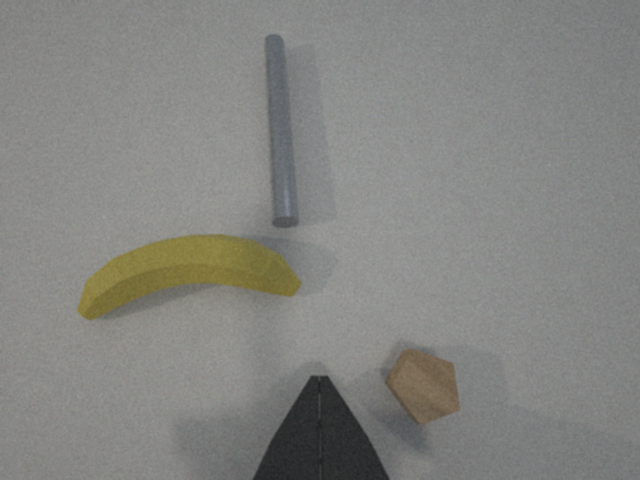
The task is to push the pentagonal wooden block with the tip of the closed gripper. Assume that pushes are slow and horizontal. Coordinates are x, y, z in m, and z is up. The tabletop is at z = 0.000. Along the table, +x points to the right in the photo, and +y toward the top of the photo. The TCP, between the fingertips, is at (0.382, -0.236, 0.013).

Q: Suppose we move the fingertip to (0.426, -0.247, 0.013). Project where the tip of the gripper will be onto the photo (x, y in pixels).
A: (408, 407)

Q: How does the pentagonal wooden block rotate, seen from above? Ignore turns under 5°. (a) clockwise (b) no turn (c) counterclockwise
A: c
